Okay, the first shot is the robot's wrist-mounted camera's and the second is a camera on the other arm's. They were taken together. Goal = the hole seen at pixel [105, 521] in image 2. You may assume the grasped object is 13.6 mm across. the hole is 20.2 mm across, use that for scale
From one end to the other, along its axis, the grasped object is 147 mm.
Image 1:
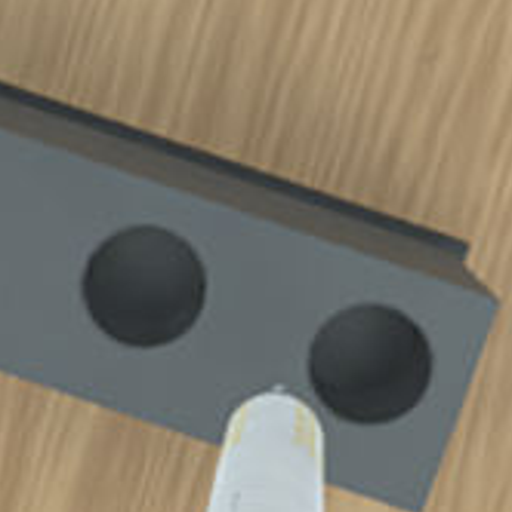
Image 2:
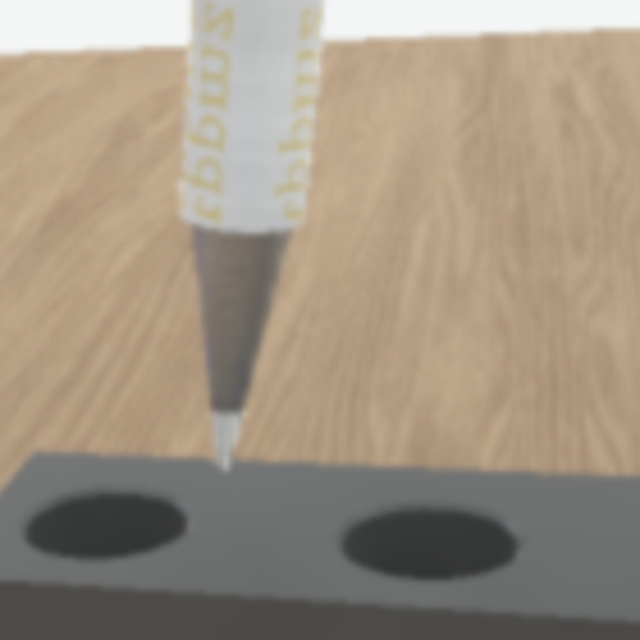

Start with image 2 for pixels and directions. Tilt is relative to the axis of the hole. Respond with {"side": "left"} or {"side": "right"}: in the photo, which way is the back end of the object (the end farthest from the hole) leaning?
{"side": "right"}
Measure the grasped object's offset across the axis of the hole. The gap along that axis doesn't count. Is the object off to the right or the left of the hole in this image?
The right
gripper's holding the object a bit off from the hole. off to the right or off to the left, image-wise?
to the right
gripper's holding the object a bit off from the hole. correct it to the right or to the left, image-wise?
to the left
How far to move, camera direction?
3.6 mm toward the camera.
